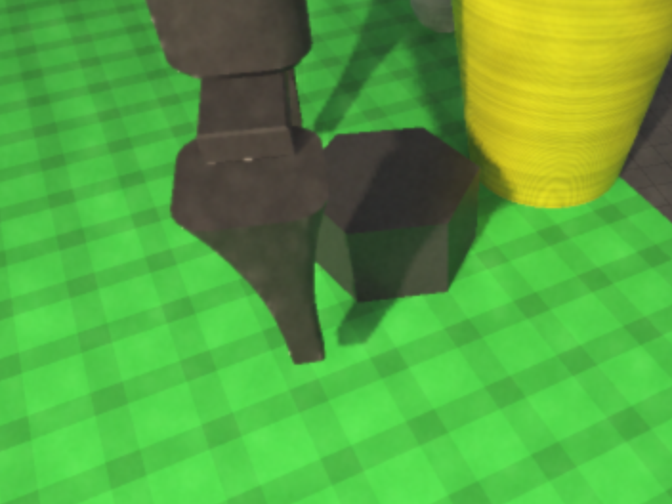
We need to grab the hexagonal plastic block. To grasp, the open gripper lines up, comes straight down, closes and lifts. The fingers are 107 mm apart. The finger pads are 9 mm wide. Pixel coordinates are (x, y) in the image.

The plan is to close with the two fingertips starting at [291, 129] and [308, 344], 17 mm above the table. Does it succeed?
No.
